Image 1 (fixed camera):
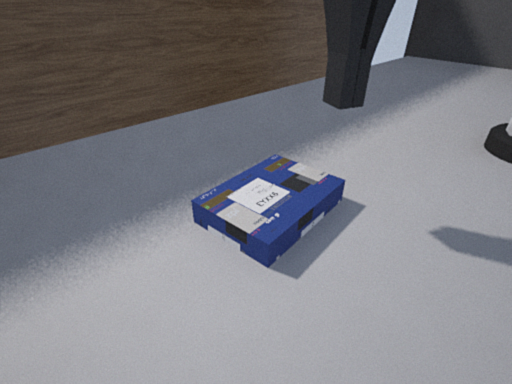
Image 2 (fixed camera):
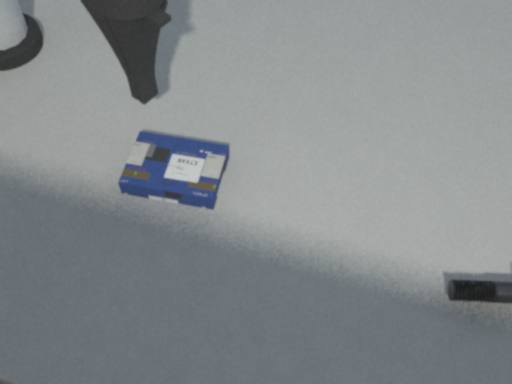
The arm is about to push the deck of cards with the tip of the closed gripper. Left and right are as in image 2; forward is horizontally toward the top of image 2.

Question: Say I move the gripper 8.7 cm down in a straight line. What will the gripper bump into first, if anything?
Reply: The deck of cards
